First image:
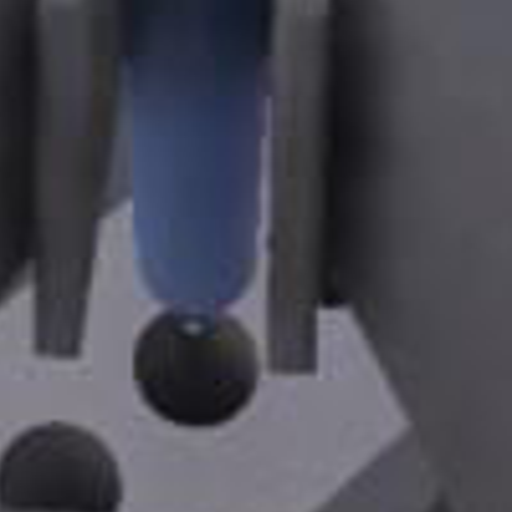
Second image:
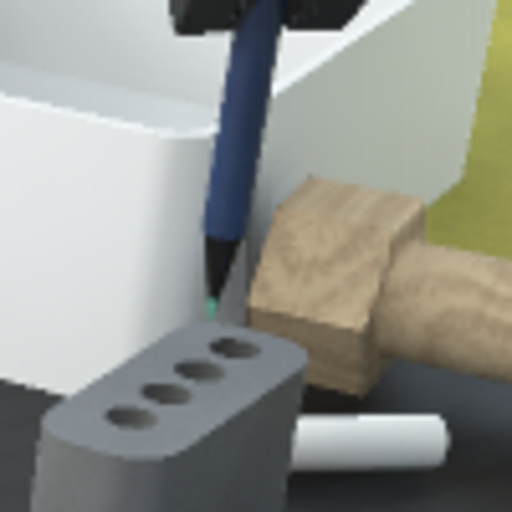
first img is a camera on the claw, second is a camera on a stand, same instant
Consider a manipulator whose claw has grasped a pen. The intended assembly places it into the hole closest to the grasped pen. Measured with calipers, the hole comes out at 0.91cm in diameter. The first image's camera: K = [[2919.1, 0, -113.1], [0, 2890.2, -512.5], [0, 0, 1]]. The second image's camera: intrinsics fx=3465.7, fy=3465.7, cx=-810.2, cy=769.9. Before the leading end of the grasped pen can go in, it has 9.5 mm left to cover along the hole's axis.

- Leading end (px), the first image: (196,326)
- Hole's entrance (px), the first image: (196,365)
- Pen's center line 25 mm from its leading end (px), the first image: (196,213)
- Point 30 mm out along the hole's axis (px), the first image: (194,237)
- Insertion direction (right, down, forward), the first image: [0.09, 0.52, 0.85]
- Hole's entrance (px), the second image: (201,371)
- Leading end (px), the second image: (209,320)
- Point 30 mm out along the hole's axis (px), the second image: (227,208)
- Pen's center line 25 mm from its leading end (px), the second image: (232,183)
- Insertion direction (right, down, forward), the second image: [0.00, 0.86, 0.50]
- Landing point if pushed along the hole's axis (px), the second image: (201,370)
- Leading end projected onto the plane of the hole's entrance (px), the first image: (196,364)
